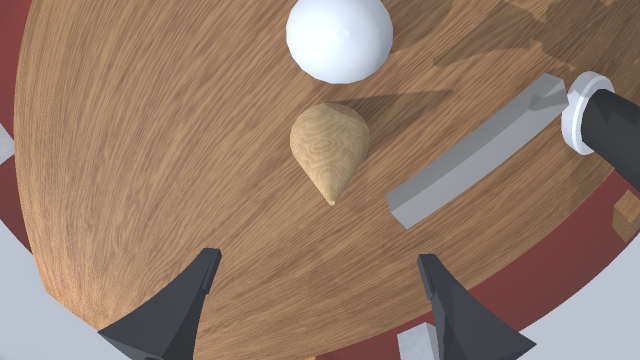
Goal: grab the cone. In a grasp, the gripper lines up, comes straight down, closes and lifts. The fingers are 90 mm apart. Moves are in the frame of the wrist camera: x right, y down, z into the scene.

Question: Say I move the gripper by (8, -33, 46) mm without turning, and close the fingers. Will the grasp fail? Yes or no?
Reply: No

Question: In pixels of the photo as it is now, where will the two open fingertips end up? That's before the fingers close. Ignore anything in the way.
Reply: (259, 179) and (405, 183)

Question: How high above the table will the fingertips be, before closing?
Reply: 56 mm
